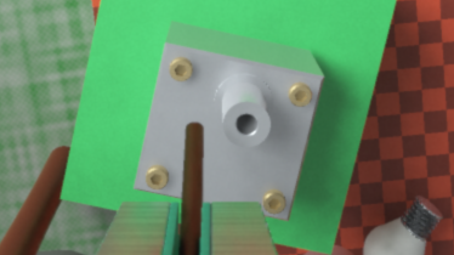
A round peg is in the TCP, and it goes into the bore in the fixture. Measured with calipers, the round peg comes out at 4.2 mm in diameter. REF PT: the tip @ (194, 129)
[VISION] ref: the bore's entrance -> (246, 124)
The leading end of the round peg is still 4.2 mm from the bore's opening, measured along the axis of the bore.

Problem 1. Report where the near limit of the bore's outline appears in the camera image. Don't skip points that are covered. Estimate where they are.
(246, 114)
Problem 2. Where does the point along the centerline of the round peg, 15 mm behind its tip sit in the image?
(192, 183)
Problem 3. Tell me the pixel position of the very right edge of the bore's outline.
(257, 124)
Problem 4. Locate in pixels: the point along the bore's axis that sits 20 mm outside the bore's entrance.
(253, 170)
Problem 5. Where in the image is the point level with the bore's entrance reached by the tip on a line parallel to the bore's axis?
(195, 120)
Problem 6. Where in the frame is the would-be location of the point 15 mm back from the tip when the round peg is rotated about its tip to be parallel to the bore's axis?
(192, 164)
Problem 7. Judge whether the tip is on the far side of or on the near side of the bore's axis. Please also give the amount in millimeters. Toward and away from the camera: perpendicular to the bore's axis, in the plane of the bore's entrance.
1.4 mm to the near side
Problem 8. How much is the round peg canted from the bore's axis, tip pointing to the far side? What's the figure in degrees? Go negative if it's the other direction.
-17
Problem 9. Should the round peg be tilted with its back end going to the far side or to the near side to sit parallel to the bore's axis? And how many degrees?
17° to the near side
